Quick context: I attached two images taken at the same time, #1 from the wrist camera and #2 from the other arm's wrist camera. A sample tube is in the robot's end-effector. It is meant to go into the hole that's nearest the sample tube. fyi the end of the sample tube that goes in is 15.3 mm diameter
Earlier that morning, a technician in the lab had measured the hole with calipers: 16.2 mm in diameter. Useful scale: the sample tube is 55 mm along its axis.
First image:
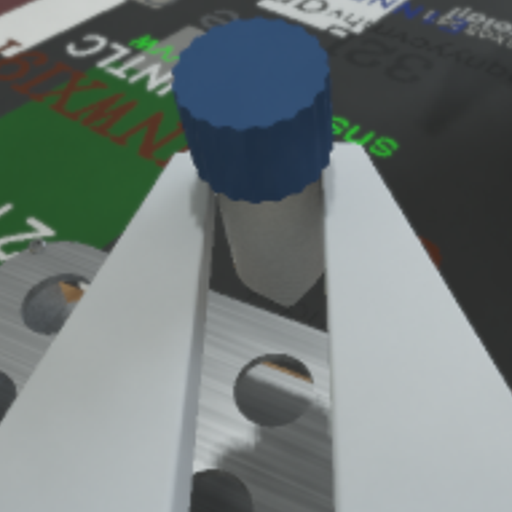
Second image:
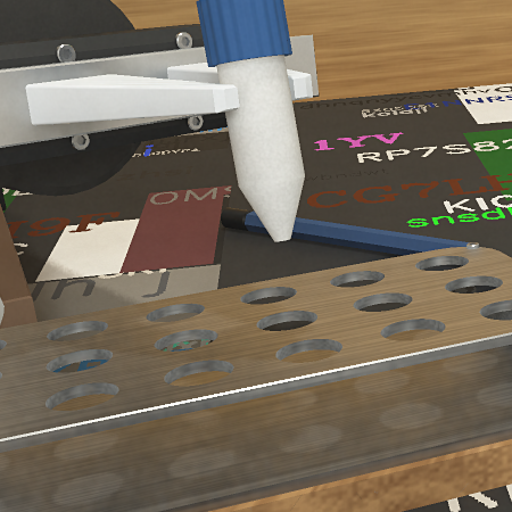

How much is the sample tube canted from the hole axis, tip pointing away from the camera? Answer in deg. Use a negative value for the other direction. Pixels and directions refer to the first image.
6
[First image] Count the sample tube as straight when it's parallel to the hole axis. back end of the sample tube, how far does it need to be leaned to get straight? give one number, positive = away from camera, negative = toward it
+6°
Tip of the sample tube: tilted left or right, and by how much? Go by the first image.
Right by 3°
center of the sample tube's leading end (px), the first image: x=288, y=296
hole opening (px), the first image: x=273, y=388
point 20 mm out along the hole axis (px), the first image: x=267, y=332
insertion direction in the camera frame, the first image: [0.02, 0.72, 0.69]
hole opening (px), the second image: x=309, y=350
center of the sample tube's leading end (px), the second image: x=282, y=240
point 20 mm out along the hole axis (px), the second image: x=298, y=271
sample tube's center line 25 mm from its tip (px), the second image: x=263, y=132
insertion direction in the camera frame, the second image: [0.10, 0.96, 0.27]
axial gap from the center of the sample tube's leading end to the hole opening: 29 mm
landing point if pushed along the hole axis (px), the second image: x=298, y=357
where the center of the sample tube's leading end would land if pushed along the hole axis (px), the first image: x=295, y=381
